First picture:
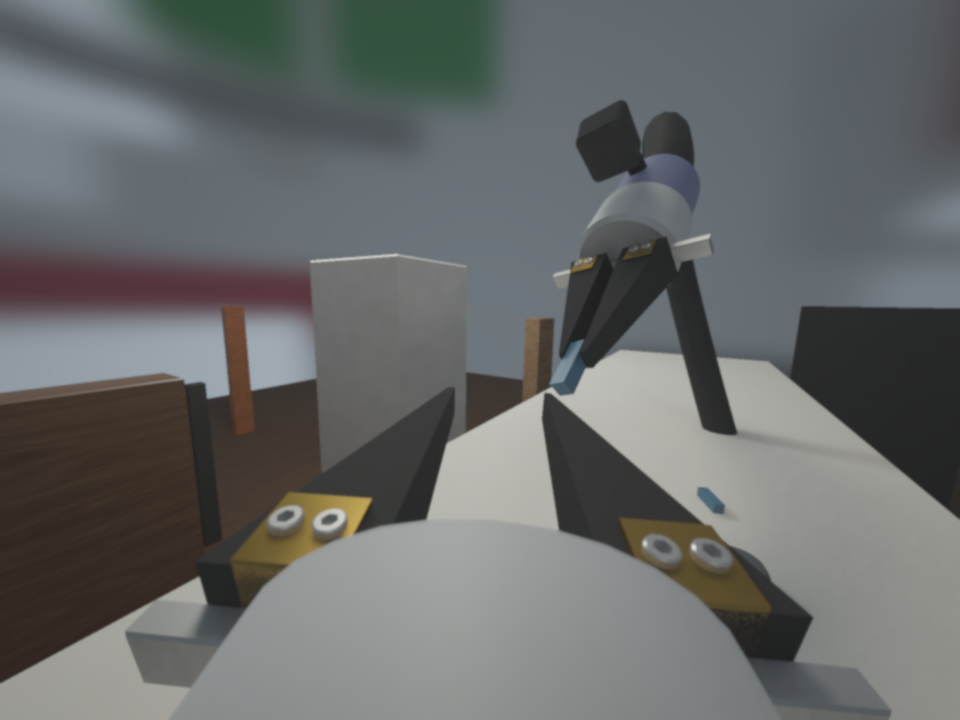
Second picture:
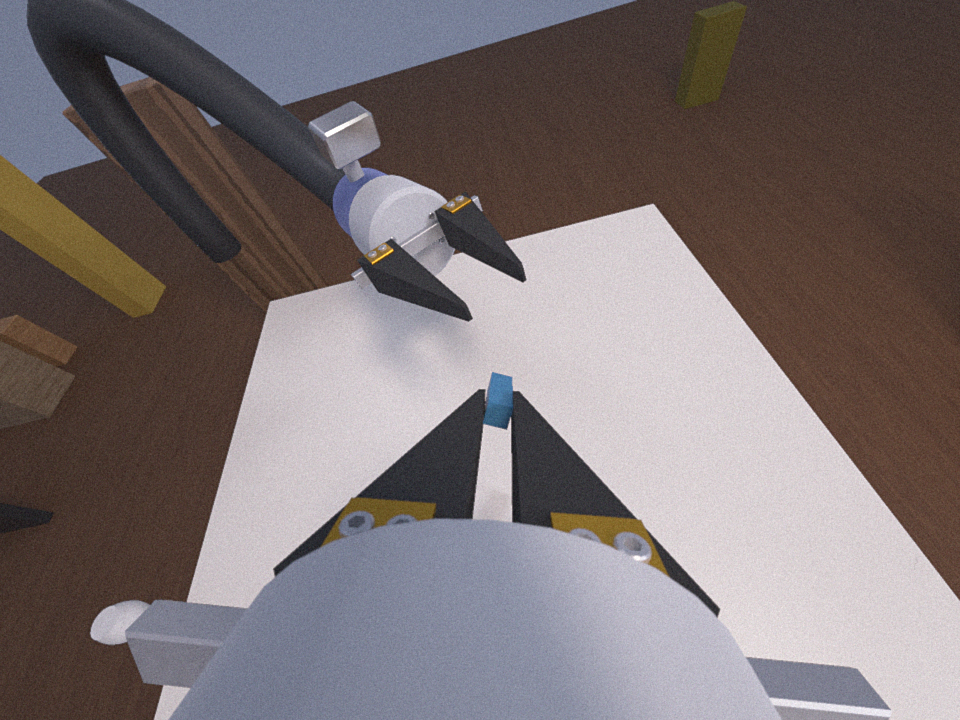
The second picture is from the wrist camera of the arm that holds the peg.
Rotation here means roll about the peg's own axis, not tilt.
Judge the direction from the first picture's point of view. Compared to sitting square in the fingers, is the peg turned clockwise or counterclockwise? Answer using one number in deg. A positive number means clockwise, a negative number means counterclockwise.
-11
